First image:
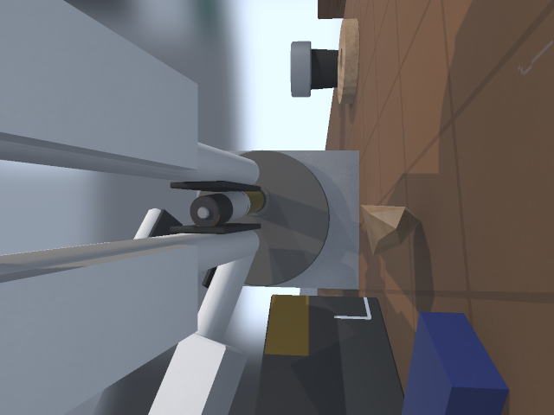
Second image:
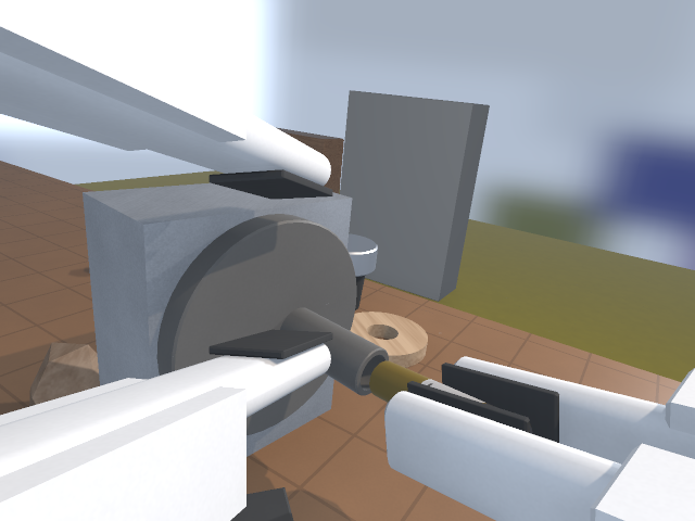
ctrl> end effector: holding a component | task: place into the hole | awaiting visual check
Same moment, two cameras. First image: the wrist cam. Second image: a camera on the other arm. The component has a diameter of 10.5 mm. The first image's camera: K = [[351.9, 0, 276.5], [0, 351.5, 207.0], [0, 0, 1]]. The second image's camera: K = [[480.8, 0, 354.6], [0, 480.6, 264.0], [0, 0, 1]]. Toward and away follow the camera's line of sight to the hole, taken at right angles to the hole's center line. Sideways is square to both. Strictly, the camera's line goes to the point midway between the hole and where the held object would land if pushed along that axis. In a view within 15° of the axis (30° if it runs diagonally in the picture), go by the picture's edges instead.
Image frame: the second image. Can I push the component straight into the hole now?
Not yet. Tilt the component's rear end 3.0 degrees toward the bottom of the picture and 14.6 degrees to the far side, pivoting on its leading end. Then slide it straight in.
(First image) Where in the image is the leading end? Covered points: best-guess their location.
[252, 199]
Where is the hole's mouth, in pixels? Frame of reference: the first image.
[253, 199]
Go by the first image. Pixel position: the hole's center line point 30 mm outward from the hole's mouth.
[241, 193]
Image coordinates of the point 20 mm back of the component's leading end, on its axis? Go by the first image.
[234, 204]
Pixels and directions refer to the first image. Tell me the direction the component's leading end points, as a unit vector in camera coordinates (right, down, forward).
[0.28, -0.11, 0.95]
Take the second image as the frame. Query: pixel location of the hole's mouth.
[373, 372]
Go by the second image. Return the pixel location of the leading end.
[382, 378]
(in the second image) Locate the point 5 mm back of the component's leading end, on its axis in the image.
[394, 384]
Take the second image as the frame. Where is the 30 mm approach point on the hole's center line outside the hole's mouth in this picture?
[464, 424]
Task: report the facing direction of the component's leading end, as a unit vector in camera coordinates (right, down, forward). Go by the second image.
[-0.62, -0.14, 0.77]
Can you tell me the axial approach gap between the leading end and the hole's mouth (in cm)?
0.36 cm
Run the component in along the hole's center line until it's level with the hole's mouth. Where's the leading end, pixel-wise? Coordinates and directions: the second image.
[373, 372]
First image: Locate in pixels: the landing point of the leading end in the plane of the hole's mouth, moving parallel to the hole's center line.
[253, 200]
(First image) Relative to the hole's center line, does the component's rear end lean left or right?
Left
